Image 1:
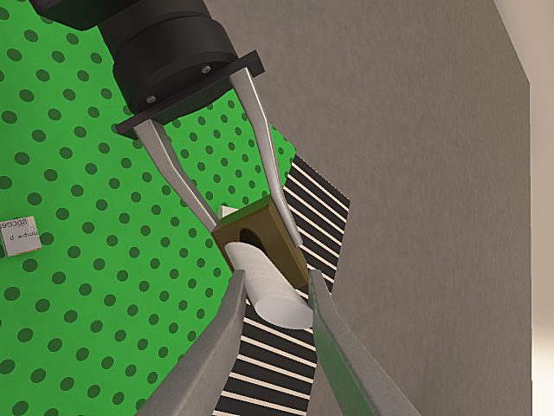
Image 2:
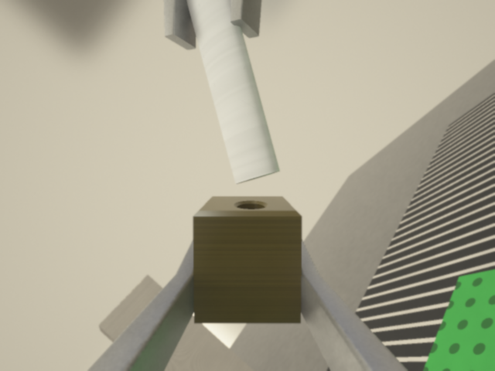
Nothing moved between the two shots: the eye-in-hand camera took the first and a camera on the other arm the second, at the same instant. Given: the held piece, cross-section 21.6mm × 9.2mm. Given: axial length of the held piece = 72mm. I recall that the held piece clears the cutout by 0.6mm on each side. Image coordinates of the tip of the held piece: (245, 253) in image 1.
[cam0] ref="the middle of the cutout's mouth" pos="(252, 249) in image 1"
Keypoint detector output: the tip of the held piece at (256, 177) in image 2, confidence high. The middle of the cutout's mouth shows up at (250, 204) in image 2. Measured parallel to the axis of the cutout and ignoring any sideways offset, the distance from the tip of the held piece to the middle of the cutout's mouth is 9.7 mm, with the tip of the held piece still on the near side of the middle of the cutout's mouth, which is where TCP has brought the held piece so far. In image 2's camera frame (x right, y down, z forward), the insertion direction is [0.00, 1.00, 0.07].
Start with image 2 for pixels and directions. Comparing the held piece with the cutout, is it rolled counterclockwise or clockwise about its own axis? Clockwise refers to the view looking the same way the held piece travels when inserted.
counterclockwise

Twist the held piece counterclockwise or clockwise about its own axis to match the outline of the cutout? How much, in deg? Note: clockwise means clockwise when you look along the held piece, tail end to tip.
42° clockwise

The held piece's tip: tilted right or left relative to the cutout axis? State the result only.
right

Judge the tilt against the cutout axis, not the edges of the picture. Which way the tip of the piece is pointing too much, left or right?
It points too much to the right.

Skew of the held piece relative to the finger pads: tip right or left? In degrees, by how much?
15° right

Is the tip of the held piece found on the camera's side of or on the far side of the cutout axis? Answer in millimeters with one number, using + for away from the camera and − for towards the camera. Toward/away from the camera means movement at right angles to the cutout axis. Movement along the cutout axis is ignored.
-2.1

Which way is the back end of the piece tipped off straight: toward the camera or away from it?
The back end is tipped away from the camera.

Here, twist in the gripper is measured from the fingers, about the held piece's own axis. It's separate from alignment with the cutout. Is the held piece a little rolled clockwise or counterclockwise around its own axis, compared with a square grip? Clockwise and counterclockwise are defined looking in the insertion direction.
clockwise
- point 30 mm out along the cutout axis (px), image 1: (247, 269)
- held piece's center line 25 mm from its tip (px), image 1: (255, 268)
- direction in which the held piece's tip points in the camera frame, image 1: [-0.26, -0.15, 0.96]
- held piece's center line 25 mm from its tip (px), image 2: (238, 109)
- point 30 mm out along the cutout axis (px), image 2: (250, 120)
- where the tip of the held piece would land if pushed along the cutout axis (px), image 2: (256, 205)
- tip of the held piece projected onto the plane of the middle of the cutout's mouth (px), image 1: (247, 247)

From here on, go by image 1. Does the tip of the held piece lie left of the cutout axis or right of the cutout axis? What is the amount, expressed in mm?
2.9 mm left

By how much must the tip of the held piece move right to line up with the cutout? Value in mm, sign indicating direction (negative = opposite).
+2.9
